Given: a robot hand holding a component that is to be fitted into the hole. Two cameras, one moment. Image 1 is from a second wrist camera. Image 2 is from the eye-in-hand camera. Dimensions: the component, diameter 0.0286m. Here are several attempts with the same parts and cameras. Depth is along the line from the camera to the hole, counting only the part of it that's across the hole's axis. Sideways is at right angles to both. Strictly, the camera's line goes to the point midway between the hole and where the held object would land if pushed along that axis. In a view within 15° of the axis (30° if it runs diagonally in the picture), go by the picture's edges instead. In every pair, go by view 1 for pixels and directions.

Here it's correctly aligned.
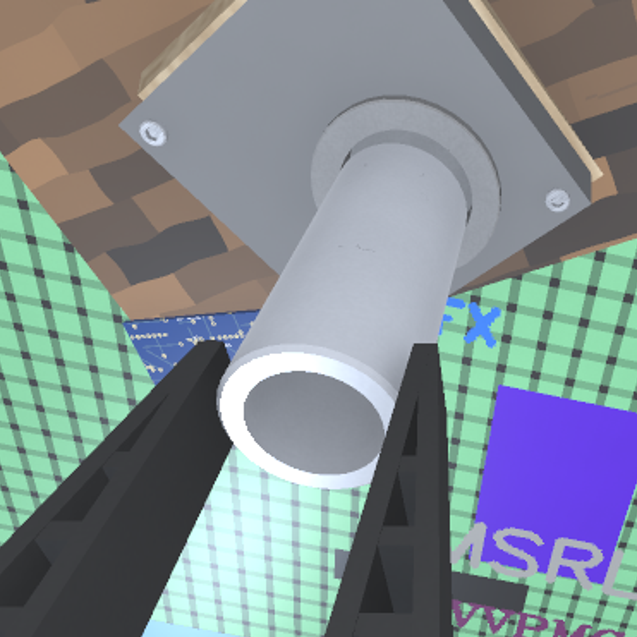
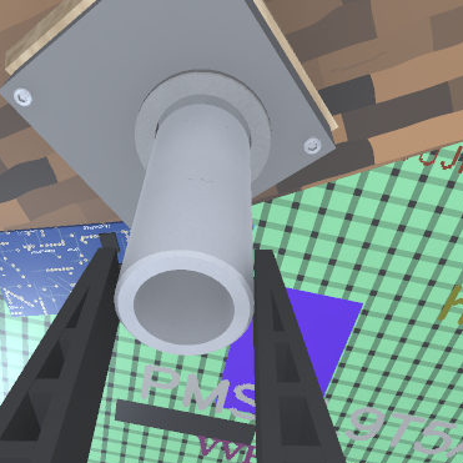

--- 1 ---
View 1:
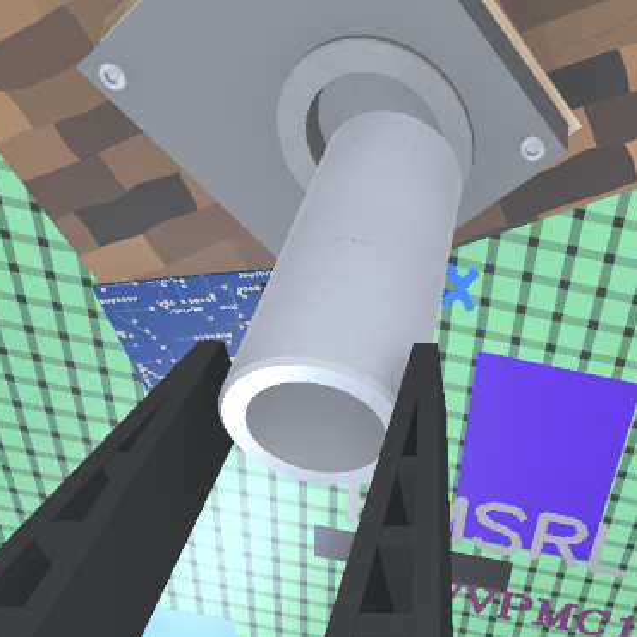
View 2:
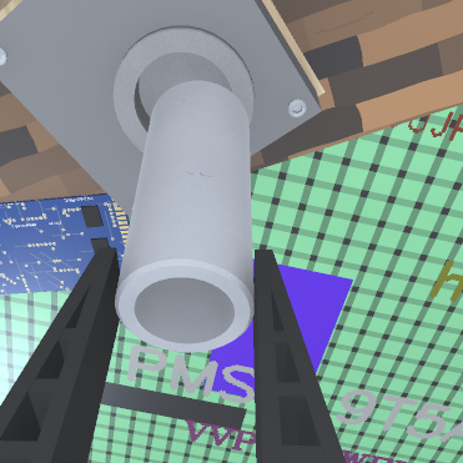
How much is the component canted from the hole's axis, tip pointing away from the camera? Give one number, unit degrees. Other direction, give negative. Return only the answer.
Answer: -6
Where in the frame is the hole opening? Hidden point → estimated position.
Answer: (375, 143)
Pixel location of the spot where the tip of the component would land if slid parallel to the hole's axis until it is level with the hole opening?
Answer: (401, 160)

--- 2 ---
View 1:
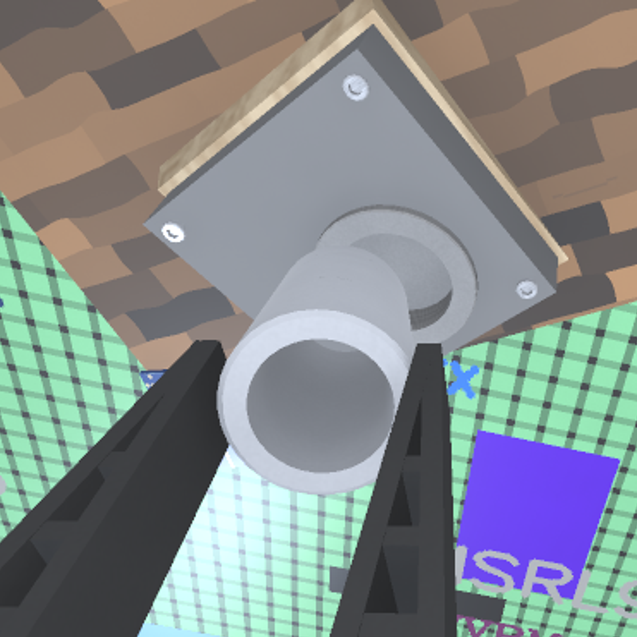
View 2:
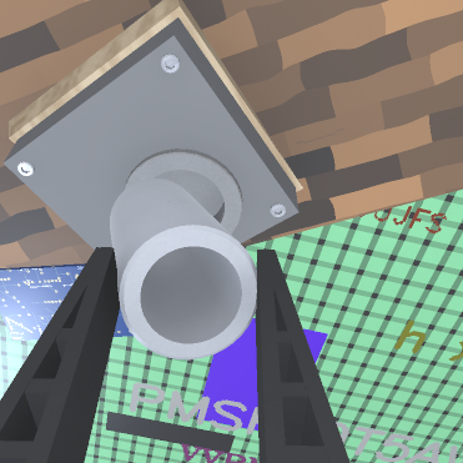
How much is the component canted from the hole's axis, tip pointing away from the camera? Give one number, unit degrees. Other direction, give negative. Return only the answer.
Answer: +26
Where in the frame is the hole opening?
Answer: (394, 285)
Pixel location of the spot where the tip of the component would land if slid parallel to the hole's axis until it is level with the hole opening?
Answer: (363, 259)
